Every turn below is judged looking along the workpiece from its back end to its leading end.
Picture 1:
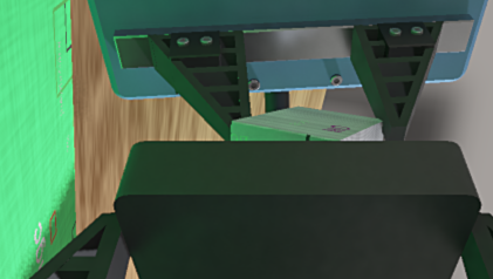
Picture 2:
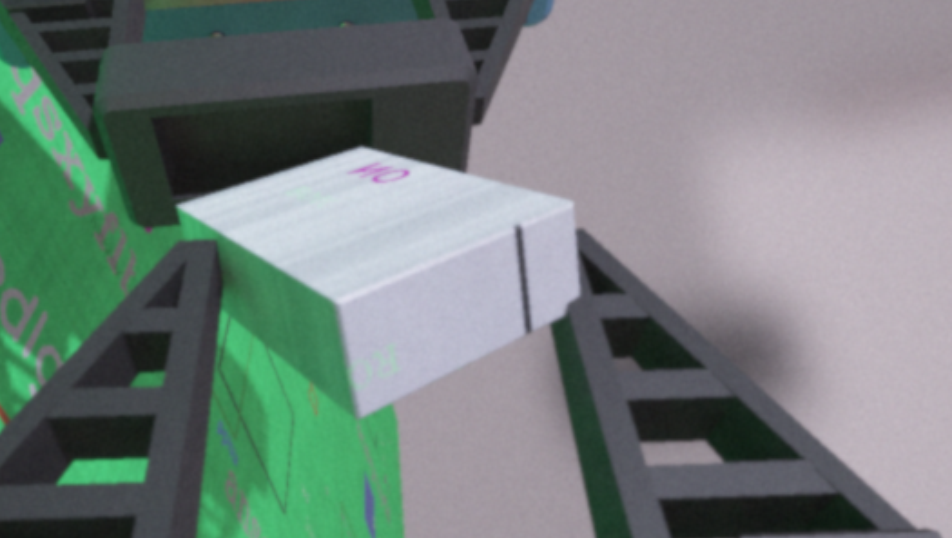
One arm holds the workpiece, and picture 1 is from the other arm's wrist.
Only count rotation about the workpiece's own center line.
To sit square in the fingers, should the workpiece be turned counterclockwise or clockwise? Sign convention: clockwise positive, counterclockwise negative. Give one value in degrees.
9
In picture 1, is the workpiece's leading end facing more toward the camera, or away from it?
Toward
